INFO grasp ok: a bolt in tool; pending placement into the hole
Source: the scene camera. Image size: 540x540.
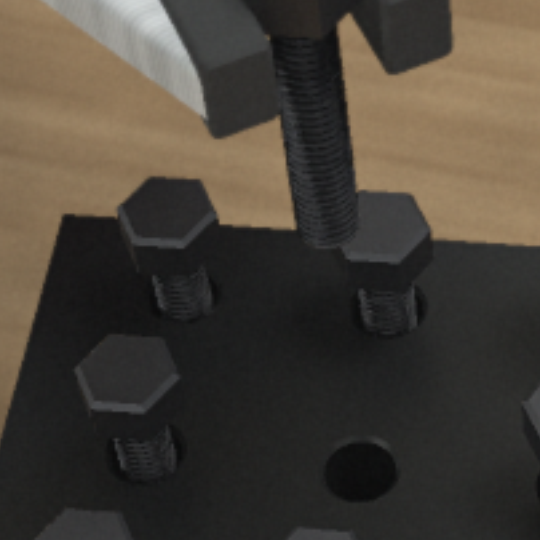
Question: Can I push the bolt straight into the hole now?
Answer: Yes. It's lined up and straight, so guide it straight in.

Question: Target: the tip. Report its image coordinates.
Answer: [328, 225]

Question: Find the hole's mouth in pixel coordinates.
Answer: [359, 468]

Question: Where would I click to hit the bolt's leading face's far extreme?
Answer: [325, 201]

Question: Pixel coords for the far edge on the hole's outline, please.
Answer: [356, 439]

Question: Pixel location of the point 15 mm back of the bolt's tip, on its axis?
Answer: [313, 113]

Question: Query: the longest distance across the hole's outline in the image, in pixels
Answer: 72

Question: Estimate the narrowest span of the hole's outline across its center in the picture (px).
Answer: 59

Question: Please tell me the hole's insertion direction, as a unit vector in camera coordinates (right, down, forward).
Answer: [0.05, 0.61, 0.79]

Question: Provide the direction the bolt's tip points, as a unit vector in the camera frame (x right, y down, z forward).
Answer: [0.05, 0.61, 0.79]

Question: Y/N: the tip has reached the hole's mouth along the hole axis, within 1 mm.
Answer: no

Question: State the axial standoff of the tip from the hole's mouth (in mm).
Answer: 39

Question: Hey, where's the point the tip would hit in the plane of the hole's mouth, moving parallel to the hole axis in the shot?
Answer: [359, 469]

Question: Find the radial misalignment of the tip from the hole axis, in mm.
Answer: 0
